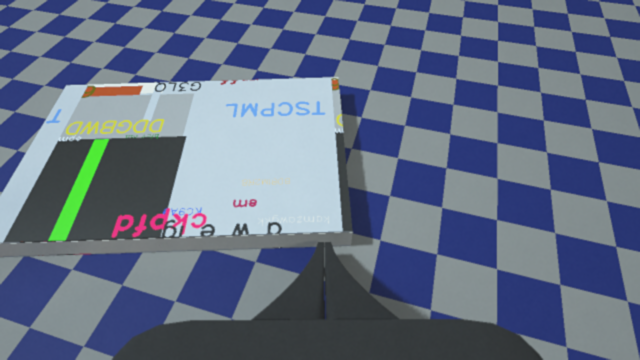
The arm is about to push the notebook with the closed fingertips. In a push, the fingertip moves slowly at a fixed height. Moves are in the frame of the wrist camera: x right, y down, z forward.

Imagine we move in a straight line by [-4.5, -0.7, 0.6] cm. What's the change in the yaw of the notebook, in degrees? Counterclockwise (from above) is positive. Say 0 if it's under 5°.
0

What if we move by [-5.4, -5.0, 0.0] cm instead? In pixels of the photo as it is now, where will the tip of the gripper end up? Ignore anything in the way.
[192, 133]

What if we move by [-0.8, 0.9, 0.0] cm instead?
[305, 277]

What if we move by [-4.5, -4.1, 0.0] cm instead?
[214, 154]
